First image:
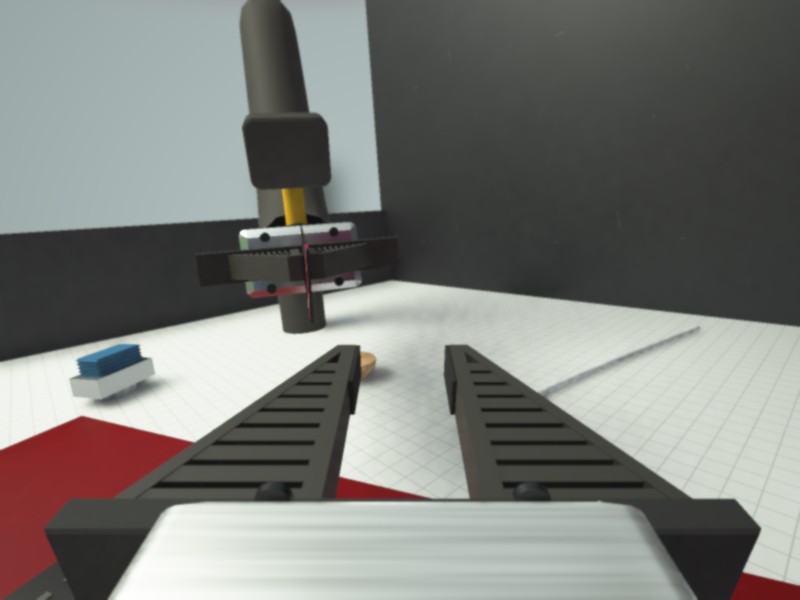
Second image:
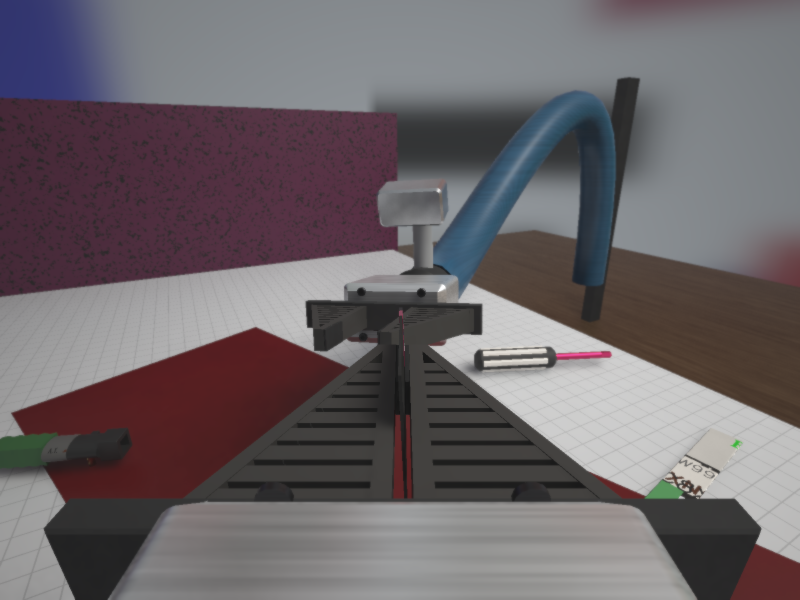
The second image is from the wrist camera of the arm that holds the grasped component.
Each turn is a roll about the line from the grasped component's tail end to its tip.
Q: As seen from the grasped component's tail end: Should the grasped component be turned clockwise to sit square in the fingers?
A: yes
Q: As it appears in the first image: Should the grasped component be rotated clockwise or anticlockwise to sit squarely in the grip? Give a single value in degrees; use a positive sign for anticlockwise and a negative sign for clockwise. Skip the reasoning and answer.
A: 3
